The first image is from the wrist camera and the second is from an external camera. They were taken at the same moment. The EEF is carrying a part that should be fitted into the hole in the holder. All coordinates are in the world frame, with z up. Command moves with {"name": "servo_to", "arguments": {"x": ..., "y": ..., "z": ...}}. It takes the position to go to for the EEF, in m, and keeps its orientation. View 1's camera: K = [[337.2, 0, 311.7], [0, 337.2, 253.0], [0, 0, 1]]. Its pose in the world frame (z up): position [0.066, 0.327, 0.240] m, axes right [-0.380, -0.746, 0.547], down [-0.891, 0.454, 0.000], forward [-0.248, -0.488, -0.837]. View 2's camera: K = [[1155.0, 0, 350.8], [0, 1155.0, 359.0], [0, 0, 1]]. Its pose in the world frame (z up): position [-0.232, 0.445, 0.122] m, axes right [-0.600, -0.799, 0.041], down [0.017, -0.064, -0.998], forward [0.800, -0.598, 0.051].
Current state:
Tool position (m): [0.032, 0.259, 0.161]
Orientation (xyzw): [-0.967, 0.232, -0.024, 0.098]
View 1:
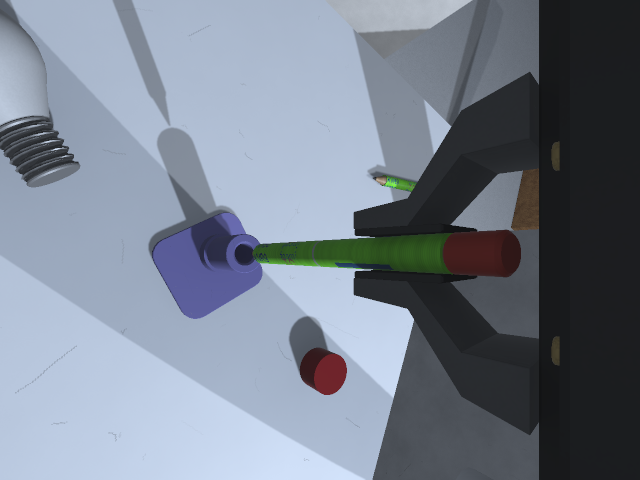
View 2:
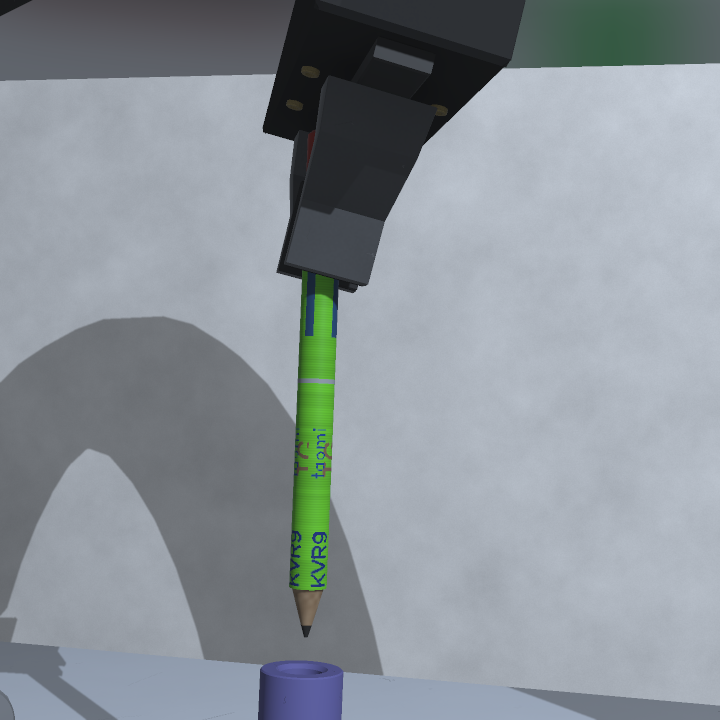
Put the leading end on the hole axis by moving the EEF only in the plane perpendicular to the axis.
{"name": "servo_to", "arguments": {"x": 0.032, "y": 0.260, "z": 0.161}}

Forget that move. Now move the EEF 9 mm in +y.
{"name": "servo_to", "arguments": {"x": 0.032, "y": 0.268, "z": 0.161}}
